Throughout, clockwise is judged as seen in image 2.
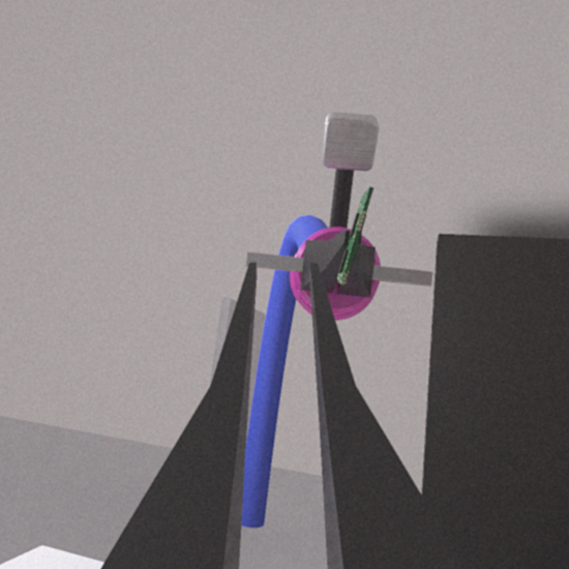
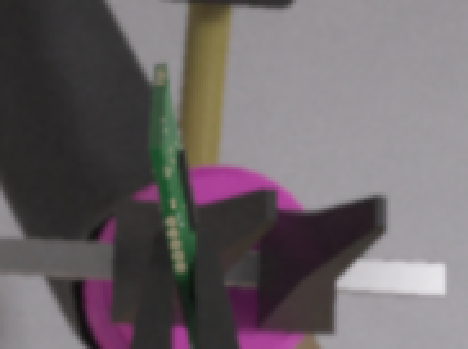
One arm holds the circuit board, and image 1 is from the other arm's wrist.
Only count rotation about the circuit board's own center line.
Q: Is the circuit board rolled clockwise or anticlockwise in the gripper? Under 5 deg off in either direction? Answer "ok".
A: Anticlockwise

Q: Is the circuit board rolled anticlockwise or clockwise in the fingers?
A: Anticlockwise
